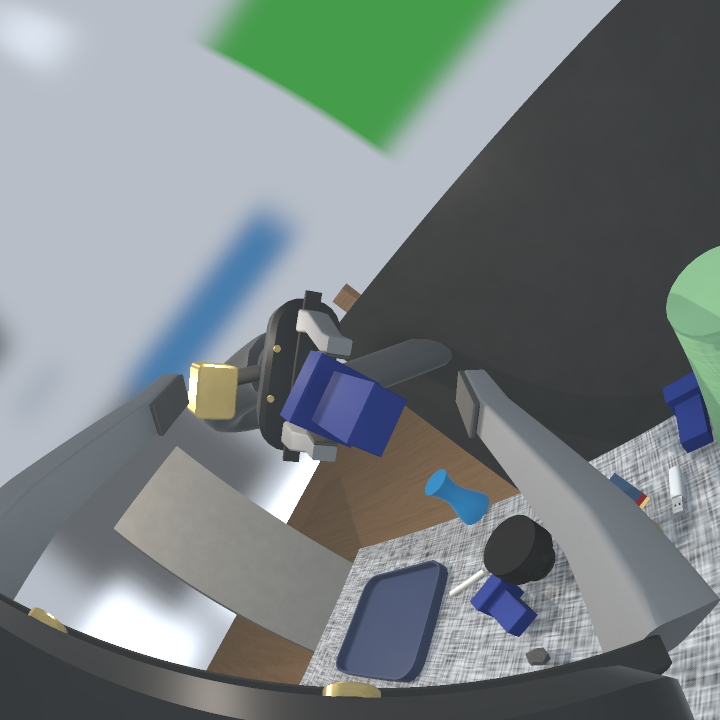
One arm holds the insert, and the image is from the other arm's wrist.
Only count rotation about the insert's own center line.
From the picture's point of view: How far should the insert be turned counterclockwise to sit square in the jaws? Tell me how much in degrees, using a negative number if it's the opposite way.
19.0
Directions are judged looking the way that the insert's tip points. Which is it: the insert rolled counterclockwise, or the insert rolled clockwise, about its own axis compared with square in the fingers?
Counterclockwise
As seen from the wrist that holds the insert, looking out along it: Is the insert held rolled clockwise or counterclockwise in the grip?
Counterclockwise
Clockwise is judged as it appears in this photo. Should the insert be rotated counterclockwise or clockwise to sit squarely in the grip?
Counterclockwise
